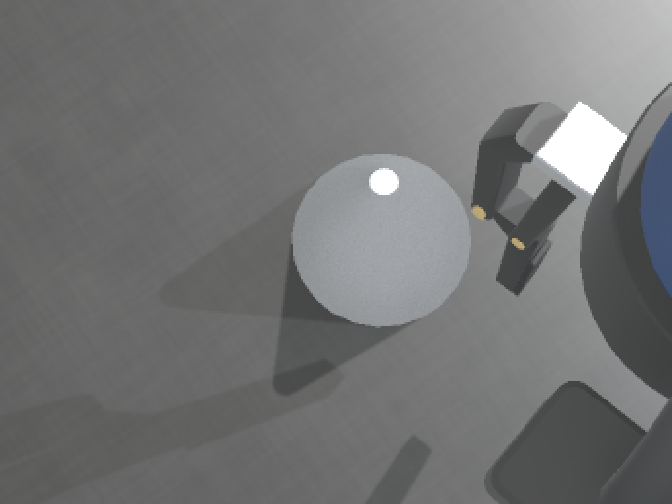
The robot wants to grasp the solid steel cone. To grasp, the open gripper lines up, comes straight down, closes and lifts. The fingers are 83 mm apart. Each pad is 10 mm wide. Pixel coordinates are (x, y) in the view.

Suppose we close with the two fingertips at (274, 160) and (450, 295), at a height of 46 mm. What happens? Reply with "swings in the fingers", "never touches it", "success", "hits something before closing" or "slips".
slips
